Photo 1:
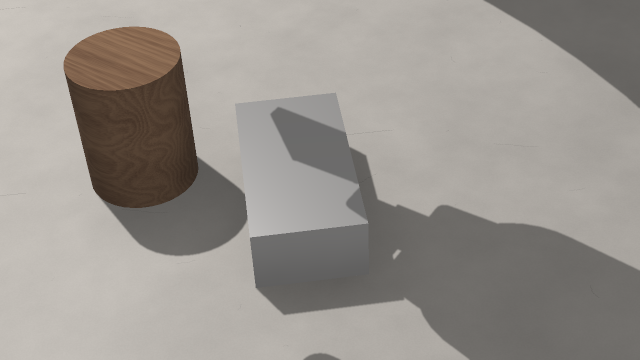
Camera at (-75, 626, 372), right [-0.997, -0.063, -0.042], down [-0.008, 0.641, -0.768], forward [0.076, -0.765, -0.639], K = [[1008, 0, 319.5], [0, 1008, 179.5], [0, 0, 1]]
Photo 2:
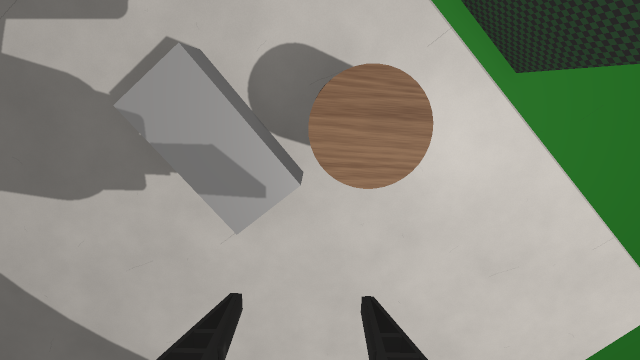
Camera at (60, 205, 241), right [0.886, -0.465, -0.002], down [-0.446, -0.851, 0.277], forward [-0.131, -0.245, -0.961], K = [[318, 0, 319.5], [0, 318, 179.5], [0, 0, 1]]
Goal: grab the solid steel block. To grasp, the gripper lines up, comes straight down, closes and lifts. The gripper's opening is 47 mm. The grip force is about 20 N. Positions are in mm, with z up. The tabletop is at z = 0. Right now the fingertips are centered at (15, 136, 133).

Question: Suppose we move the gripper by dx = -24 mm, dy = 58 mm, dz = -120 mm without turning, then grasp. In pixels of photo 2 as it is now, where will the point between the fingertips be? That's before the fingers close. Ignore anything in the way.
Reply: (243, 148)

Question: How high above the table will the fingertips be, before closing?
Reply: 14 mm

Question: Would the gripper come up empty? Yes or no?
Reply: Yes
